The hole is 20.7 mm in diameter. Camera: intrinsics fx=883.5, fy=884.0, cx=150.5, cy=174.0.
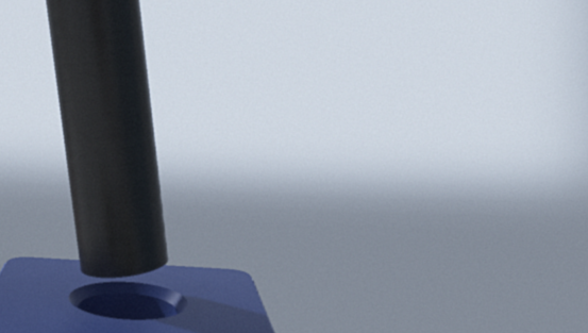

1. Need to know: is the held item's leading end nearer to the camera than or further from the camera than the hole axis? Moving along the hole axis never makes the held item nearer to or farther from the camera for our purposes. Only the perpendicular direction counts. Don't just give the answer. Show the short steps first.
Leading end at [124, 264], hole at [128, 299]
Gap along the axis ≈ 6.6 mm
Pushed straight in, it lands at [122, 294]
Its miss has a component of 4.7 px further from the camera
Scale that way ≈ 1.51 px/mm
Offset = 4.7 / 1.51 = 3.1 mm
Final answer: Further
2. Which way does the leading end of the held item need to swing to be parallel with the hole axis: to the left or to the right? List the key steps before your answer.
Leading end at [124, 264]
50 mm back along its center line: [95, 22]
If it were straight, that would be at [139, 21]
The difference has a component of 43.7 px to the left
At about 5.05 px/mm, that's 43.7 / 5.05 = 8.7 mm
Its tail end leans asin(8.7 / 50) = 10° that way, so its leading end points to the right
Final answer: Left
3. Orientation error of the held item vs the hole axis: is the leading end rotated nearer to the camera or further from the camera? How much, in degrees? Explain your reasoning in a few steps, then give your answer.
If it were straight, the held item would be seen about 74° from end-on
It's seen about 74° from end-on
Its tail end leans 74 - 74 = 0°
Final answer: 0 degrees
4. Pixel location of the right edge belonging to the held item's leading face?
[168, 259]
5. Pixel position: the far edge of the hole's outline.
[129, 284]
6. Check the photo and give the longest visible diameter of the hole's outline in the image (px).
100 px
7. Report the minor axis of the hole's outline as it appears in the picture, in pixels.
32 px
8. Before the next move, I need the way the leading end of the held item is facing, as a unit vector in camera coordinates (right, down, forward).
[0.11, 0.98, 0.19]
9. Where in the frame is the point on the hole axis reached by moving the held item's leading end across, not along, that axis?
[130, 268]
